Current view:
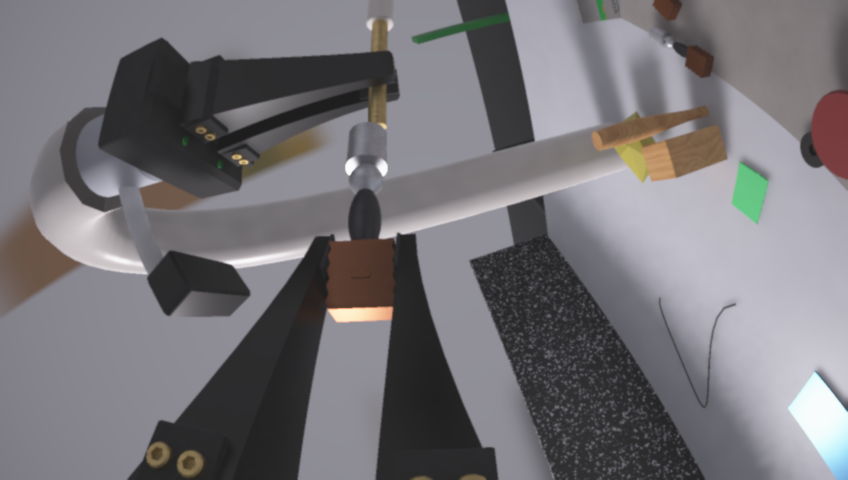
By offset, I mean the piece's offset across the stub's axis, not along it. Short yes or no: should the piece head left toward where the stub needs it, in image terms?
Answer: No
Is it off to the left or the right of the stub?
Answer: left
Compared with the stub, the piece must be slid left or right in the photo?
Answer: Right
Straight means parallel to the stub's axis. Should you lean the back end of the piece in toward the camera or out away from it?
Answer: away
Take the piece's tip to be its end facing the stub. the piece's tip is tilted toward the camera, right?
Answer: no
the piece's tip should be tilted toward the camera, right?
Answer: yes
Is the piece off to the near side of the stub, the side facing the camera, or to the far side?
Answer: near
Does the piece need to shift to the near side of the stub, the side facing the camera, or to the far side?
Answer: far
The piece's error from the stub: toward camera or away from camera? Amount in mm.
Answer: Toward camera, 2.3 mm.
